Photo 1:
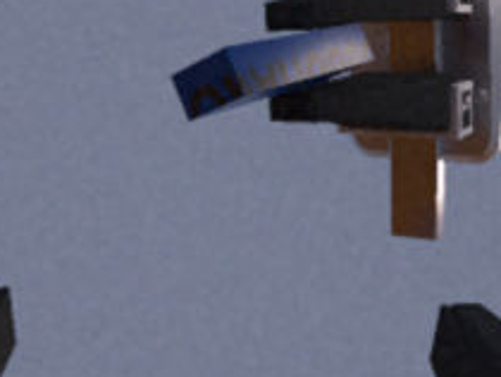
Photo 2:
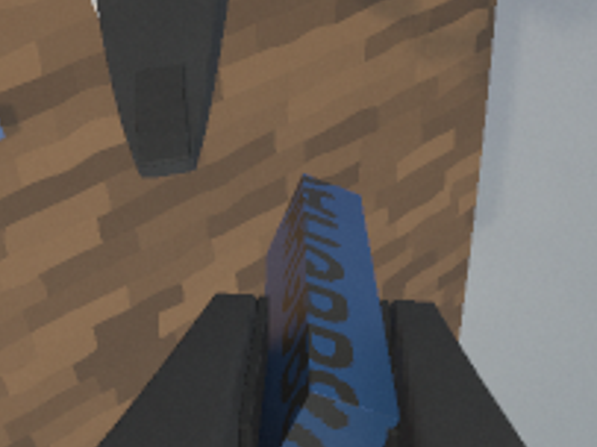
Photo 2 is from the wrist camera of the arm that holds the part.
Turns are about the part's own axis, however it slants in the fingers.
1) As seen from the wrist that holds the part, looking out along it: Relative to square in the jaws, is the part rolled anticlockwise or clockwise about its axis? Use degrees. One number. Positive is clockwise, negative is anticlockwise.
21
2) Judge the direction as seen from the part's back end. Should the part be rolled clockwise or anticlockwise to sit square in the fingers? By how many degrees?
Anticlockwise, 21 deg
